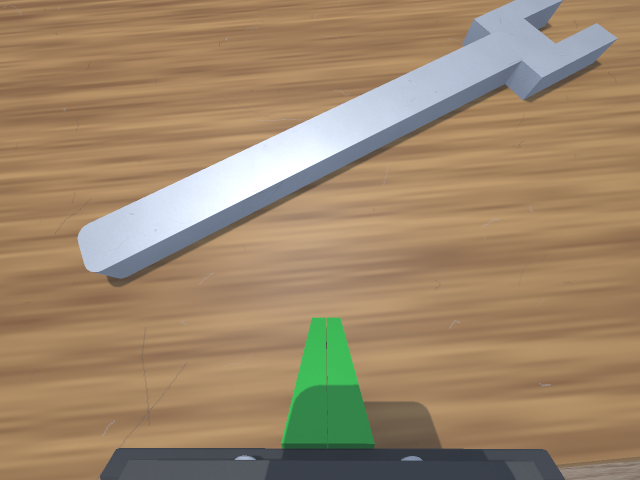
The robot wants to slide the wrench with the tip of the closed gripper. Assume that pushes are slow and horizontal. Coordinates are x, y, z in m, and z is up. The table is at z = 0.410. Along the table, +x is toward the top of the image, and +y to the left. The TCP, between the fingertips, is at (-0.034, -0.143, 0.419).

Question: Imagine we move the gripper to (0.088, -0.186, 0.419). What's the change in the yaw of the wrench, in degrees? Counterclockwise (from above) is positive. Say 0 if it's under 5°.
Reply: 0

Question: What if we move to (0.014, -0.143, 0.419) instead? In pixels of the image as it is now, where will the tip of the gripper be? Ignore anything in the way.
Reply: (325, 213)
